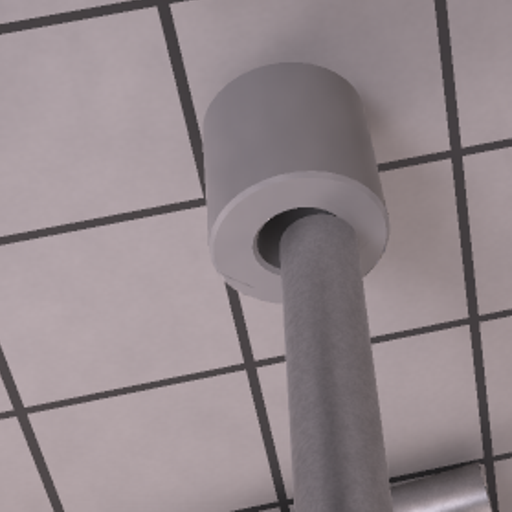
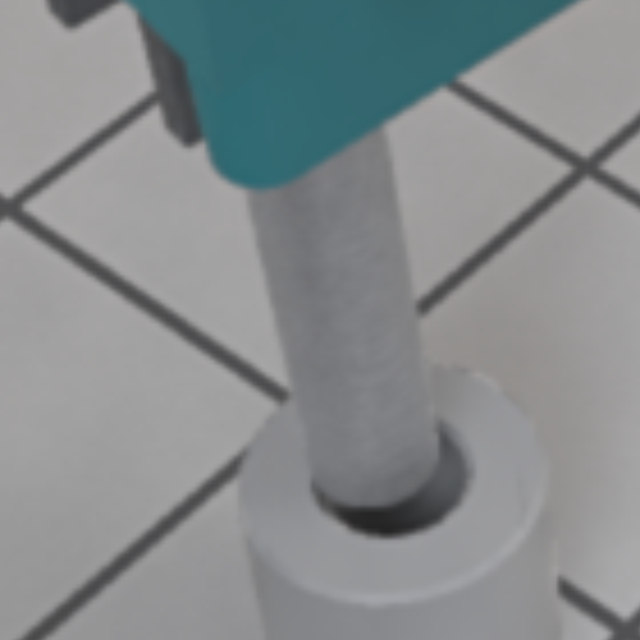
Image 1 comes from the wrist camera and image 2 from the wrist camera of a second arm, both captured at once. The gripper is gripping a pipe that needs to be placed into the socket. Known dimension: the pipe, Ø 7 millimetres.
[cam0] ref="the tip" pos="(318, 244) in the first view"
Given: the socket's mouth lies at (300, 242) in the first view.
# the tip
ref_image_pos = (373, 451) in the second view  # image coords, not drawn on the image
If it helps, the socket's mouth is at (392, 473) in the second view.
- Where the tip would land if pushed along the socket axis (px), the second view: (374, 456)
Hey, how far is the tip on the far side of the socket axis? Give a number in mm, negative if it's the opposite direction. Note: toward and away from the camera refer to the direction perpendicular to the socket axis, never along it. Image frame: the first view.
0.1
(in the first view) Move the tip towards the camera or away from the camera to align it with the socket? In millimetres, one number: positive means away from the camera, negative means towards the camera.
-0.1
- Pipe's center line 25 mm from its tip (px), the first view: (341, 490)
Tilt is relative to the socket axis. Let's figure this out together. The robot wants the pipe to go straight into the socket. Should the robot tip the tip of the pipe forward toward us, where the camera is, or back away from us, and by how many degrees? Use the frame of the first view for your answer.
Forward toward us, 3.8 degrees.
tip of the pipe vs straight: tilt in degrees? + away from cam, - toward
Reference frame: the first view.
+3.8°
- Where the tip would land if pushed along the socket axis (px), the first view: (318, 240)
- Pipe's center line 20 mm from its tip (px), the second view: (327, 219)
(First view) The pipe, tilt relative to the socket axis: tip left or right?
Right
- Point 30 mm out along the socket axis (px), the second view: (334, 69)
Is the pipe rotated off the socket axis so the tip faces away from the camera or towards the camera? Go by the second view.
Away
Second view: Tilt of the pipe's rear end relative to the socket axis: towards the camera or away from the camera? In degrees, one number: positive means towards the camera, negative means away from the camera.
4.3
